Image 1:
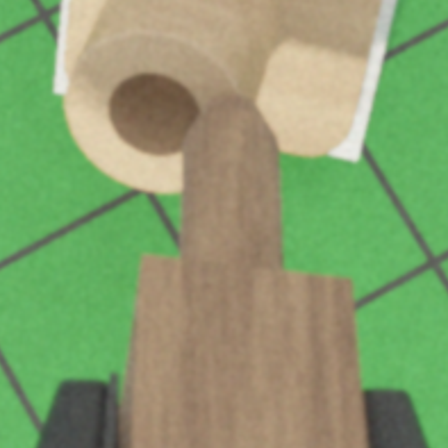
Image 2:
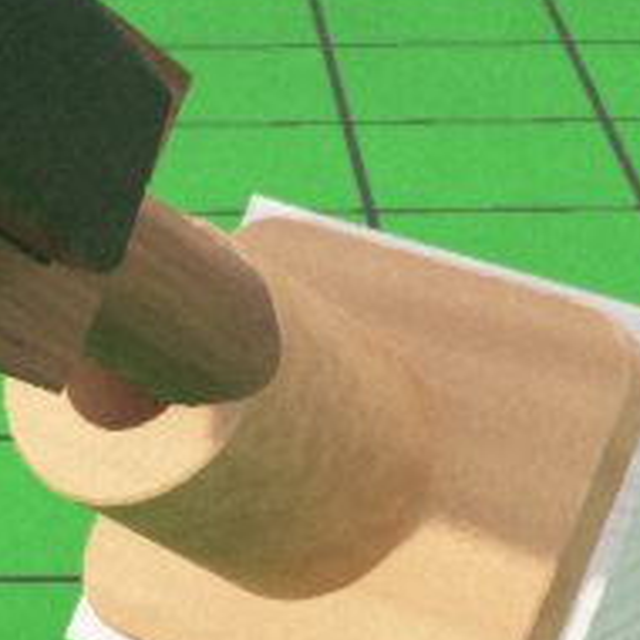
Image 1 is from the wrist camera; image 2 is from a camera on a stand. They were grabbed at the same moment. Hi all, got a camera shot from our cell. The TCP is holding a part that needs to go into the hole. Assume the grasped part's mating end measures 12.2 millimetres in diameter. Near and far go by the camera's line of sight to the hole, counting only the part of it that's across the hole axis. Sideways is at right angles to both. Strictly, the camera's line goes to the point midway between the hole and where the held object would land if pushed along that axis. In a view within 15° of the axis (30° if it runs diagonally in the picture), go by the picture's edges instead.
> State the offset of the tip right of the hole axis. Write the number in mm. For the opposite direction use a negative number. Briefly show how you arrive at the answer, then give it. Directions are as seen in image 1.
Tip at [230, 118], hole at [154, 115]
Gap along the axis ≈ 0.8 mm
Pushed straight in, it lands at [231, 114]
Its miss has a component of 72.2 px right
Scale that way ≈ 7.71 px/mm
Offset = 72.2 / 7.71 = 9.4 mm
So: 9.4

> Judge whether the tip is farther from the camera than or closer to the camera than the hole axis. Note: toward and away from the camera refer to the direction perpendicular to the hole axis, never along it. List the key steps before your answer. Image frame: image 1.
Image 1: tip at [230, 118], hole at [154, 115]
Image 2: tip at [234, 352], hole at [130, 354]
Let g be the gap along the axis, d the offset away from image 1's camera, and s the offset to the right in image 1
s ≈ 9.4 mm
In image 1 it looks -3.4 mm out along the axis: 0.55 g + 0.83 d - 0.03 s = -3.4
In image 2 it looks -4.3 mm across the axis (down is positive): 1.0 d - 0.01 s = -4.3
Solving: g = 0.7 mm, d = -4.2 mm
So: closer

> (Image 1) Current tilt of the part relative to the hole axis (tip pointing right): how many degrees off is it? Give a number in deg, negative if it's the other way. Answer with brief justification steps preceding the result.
Tip at [230, 118]
50 mm back along its center line: [232, 381]
If it were straight, that would be at [151, 360]
The difference has a component of 83.7 px right
At about 9.28 px/mm, that's 83.7 / 9.28 = 9.0 mm
Its back end leans asin(9.0 / 50) = 10° that way, so its tip points left
So: -10
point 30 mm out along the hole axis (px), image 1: [102, 247]
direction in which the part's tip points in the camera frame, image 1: [0.00, -0.70, 0.71]
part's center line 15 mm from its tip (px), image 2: [157, 300]
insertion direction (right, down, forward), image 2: [0.58, 0.36, 0.73]
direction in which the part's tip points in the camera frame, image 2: [0.45, 0.29, 0.84]
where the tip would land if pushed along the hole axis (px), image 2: [240, 355]
